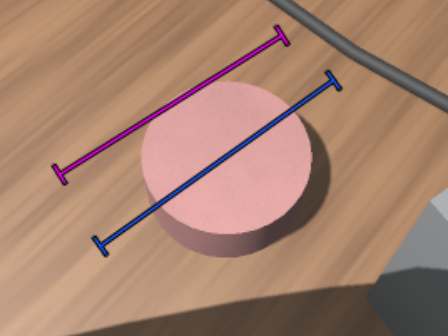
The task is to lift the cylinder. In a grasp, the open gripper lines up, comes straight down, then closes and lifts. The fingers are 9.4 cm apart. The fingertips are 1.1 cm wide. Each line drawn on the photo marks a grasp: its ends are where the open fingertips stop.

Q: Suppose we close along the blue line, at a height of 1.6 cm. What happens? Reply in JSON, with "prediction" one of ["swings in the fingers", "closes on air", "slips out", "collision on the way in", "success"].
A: {"prediction": "success"}
